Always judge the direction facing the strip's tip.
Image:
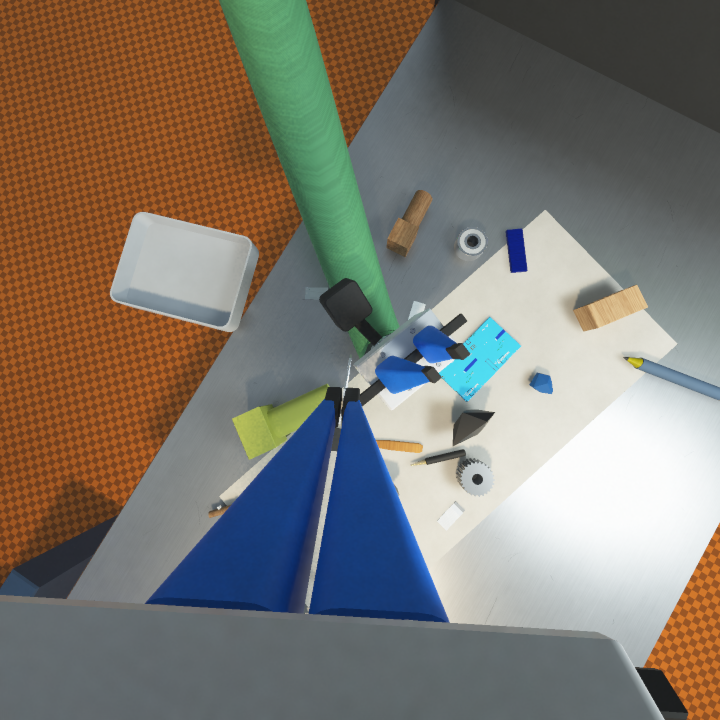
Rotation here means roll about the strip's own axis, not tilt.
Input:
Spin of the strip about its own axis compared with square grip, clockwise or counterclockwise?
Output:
counterclockwise
